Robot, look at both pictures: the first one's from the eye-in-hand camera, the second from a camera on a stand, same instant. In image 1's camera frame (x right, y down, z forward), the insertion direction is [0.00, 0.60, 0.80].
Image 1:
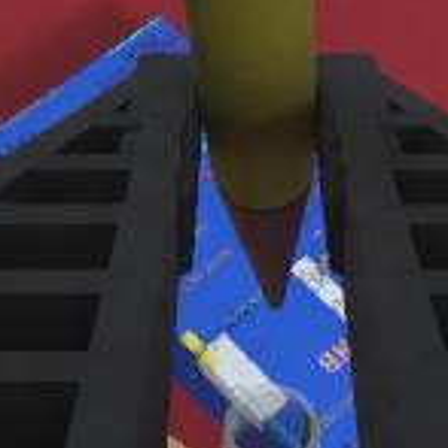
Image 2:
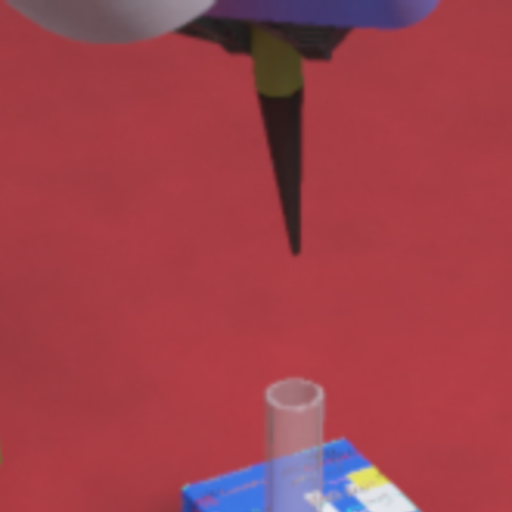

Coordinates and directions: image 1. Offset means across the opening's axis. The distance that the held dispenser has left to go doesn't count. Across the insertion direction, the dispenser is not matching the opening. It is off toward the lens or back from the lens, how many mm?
Back from the lens, 1.0 mm.

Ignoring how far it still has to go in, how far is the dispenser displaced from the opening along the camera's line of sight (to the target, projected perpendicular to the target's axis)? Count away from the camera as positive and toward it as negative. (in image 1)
+1.0 mm

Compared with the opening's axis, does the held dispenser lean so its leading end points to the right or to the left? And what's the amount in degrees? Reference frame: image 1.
Right, 2.2°

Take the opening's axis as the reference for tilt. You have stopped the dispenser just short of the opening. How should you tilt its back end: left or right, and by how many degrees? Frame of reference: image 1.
Right, 2.2°

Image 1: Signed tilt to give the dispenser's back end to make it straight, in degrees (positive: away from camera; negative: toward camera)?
+9.6°

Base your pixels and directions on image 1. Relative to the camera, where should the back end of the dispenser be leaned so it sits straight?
Away from the camera
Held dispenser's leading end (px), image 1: (275,302)
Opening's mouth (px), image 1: (271,427)
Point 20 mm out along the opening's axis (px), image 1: (273,369)
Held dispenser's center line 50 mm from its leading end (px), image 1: (261,149)
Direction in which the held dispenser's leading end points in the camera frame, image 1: [0.04, 0.46, 0.89]
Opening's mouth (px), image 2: (294,393)
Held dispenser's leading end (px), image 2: (295,252)
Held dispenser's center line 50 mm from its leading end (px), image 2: (278,69)
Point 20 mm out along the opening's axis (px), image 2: (294,322)
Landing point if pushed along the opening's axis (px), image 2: (295,391)
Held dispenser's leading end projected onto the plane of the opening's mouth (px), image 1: (271,421)
